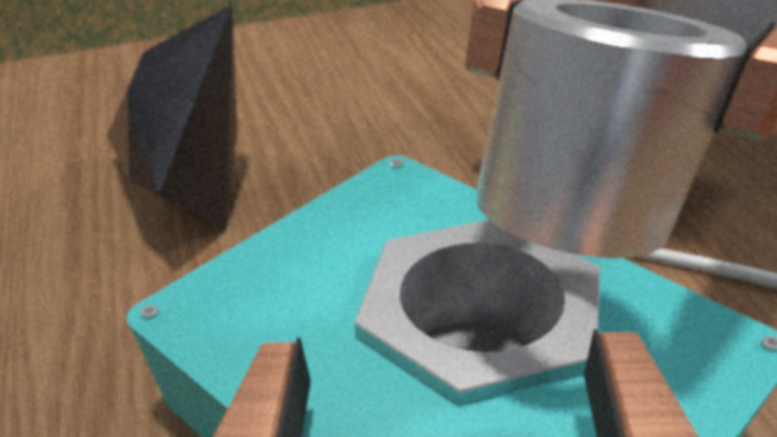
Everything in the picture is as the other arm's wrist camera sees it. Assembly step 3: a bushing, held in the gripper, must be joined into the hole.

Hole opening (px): (481,293)
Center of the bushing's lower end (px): (570,212)
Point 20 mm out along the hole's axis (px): (490,217)
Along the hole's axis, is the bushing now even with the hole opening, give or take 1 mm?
No
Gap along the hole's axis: 25.6 mm
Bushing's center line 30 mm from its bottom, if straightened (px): (610,40)
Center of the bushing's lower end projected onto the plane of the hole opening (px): (547,313)
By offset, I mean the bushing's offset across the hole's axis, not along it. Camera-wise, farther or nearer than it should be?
Nearer
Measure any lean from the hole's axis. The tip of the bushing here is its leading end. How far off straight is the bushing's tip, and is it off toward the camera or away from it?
12°, toward the camera
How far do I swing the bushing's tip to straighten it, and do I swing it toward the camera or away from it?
12°, away from the camera
